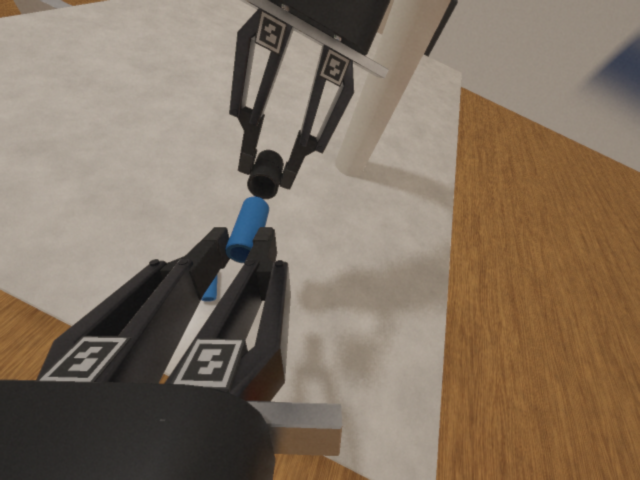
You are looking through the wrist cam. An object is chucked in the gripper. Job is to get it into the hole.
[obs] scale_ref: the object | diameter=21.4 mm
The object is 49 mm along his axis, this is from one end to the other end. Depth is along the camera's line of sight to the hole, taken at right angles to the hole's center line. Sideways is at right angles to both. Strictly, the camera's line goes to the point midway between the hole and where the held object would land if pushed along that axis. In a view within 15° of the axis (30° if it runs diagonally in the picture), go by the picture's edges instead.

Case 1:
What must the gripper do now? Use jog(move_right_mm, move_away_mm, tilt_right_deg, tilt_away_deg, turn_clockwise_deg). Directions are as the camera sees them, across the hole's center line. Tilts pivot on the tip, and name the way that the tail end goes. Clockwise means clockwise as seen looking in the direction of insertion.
jog(0.0, 0.0, 0, 0, 0)
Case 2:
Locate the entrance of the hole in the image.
[262, 187]
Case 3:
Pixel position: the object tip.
[256, 207]
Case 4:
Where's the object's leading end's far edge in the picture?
[253, 216]
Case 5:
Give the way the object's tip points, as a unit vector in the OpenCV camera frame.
[0.03, -0.73, 0.68]
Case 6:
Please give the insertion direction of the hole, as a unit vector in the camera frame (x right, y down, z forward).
[0.03, -0.73, 0.68]
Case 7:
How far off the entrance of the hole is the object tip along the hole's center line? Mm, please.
28.4 mm
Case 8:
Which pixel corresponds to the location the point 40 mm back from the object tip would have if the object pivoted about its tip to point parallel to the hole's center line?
[244, 244]
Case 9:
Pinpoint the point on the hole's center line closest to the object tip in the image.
[256, 207]
